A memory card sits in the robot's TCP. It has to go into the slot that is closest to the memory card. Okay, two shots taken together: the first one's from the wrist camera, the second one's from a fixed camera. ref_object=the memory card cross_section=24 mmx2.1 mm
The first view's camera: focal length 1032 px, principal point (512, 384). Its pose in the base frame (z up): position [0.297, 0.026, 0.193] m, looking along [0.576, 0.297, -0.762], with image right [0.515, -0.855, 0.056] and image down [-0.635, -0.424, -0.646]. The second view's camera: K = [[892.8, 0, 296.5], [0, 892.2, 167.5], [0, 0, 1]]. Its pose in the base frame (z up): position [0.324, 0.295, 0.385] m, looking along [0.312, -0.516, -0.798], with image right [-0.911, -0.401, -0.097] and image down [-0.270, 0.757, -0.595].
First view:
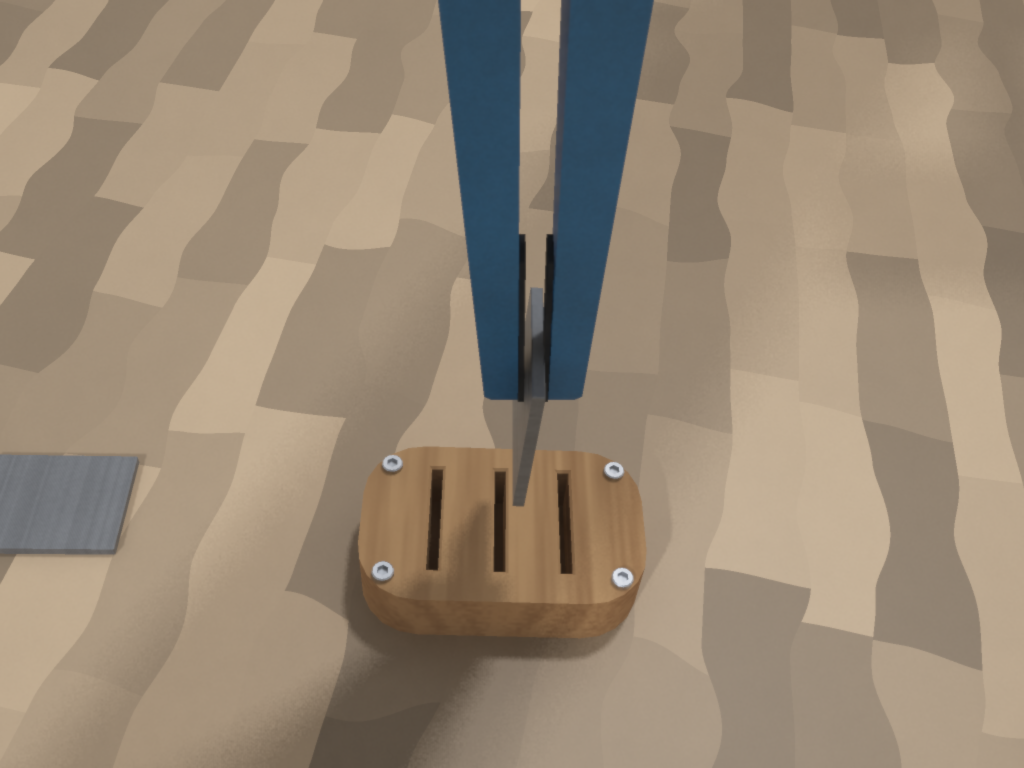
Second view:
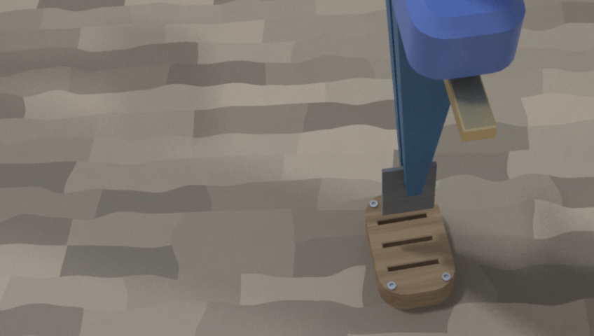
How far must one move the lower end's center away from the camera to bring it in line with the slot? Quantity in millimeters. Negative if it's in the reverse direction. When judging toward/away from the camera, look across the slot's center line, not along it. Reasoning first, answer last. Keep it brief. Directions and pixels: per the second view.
The second view: lower end at (407, 210), slot at (407, 241)
The first view: lower end at (517, 452), slot at (500, 518)
Let g be the gap along the axis, d the offset away from the second view's camera, and s the offset to the right in the second view
s ≈ 0.0 mm
In the second view it looks 14.4 mm out along the axis: 0.53 g + 0.85 d = 14.4
In the first view it looks 12.5 mm out along the axis: 0.54 g - 0.12 d - 0.83 s = 12.5
Solving: g = 23.6 mm, d = 2.2 mm
Answer: -2.2

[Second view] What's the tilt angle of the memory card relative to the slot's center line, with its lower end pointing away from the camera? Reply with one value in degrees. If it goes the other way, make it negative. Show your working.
Lower end at (407, 210)
10 mm back along its center line: (408, 197)
If it were straight, that would be at (407, 198)
The difference has a component of 0.8 px farther from the camera
At about 1.81 px/mm, that's 0.8 / 1.81 = 0.4 mm
Its top leans asin(0.4 / 10) = 2° that way, so its lower end points closer to the camera
Answer: -2

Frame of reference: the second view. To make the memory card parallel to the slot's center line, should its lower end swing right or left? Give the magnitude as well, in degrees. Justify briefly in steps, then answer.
Lower end at (407, 210)
10 mm back along its center line: (408, 197)
If it were straight, that would be at (407, 198)
The difference has a component of 0.4 px right
At about 2.22 px/mm, that's 0.4 / 2.22 = 0.2 mm
Its top leans asin(0.2 / 10) = 1° that way, so its lower end points left
Answer: Right, 1°

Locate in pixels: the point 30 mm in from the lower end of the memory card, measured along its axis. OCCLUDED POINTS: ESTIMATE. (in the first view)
(536, 347)

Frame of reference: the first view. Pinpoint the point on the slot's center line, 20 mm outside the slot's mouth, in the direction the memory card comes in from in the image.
(505, 460)

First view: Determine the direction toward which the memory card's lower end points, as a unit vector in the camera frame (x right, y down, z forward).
[-0.10, 0.62, 0.78]

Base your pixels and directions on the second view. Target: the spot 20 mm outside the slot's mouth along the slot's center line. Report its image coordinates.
(407, 218)

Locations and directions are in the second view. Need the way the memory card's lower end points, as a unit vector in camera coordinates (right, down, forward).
[0.08, 0.63, 0.77]

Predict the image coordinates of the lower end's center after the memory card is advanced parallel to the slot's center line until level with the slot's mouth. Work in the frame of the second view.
(407, 237)

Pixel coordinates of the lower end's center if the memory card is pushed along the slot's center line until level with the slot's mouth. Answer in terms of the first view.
(510, 520)

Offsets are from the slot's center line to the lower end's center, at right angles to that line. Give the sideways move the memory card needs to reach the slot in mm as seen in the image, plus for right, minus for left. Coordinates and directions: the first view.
-2.3 mm
